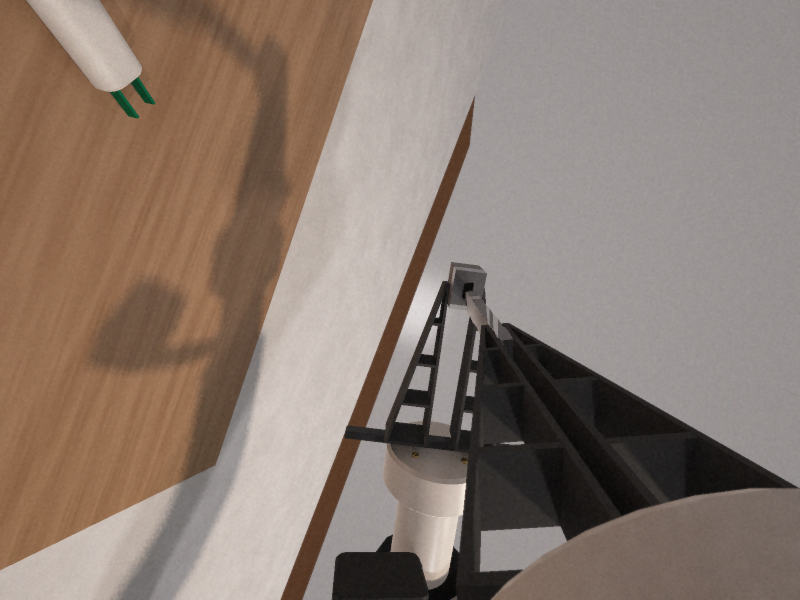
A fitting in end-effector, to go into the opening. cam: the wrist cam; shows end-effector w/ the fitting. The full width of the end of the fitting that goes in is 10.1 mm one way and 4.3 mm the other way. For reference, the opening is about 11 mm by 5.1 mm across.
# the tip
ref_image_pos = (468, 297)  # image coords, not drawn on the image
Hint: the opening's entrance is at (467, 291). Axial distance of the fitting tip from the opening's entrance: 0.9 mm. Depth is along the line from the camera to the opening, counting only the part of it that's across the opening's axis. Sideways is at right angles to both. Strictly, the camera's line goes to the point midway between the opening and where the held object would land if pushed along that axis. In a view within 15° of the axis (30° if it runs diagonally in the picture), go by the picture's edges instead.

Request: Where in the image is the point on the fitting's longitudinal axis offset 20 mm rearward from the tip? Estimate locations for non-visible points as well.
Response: (475, 308)

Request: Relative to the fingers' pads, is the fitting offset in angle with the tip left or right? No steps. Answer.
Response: left

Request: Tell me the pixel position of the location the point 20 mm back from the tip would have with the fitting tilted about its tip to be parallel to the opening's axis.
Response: (474, 308)

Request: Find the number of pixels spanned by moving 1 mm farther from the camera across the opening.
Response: 1.5

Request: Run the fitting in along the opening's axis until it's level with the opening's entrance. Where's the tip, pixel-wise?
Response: (468, 297)

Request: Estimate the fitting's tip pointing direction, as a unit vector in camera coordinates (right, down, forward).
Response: [-0.02, -0.30, 0.95]

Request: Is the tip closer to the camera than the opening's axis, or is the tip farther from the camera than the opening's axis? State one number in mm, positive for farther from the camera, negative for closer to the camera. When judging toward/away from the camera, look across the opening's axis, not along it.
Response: +3.7

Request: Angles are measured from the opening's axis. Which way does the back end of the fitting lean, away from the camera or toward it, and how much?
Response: Away from the camera, 1.6 degrees.

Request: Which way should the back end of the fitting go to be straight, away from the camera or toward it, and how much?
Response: Toward the camera, 1.6 degrees.

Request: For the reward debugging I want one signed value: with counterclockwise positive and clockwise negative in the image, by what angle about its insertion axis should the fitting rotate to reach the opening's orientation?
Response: -13.1°

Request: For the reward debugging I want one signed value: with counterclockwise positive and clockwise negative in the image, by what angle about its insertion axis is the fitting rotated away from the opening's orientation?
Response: 13.1°

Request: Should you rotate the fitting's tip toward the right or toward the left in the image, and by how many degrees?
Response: Toward the right, 1.8°

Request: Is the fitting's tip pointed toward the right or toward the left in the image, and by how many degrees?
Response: Toward the left, 1.8°

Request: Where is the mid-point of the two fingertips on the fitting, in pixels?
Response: (495, 338)
